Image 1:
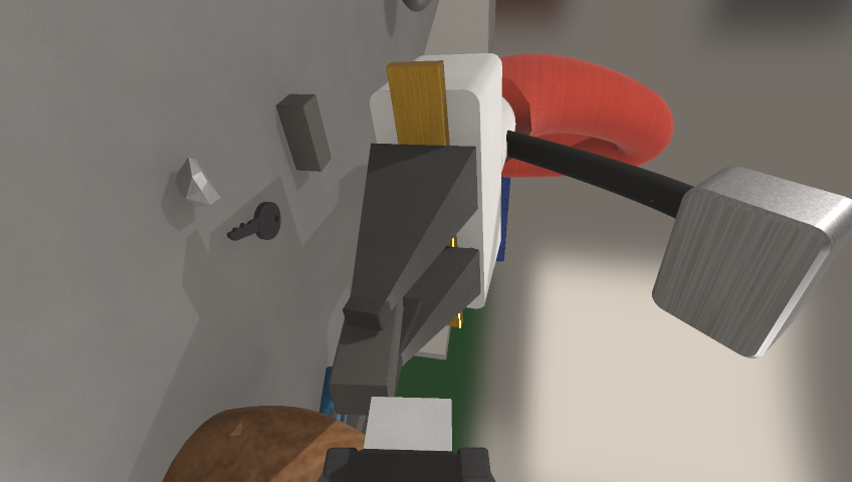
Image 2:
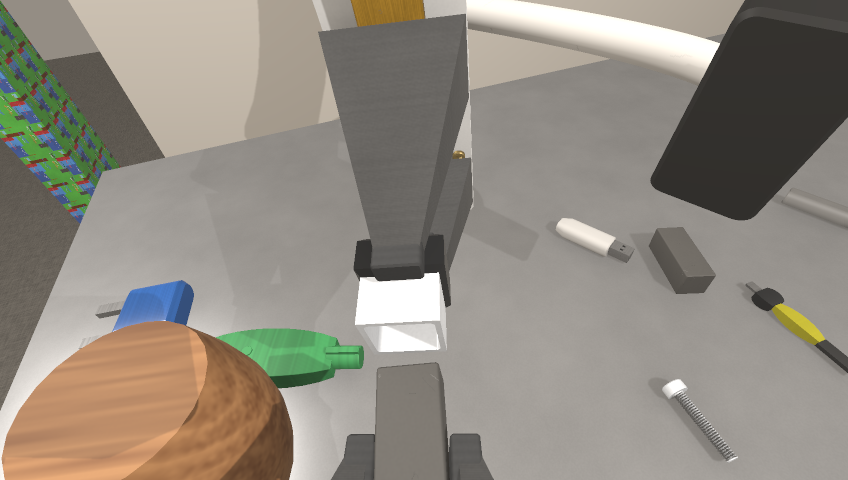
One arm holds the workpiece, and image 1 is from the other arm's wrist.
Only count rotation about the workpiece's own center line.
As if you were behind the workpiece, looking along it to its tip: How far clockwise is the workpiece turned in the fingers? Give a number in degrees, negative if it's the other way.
-6
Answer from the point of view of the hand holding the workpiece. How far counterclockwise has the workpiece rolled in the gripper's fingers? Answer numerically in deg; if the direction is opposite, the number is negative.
6
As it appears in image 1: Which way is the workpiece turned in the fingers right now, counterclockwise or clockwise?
clockwise
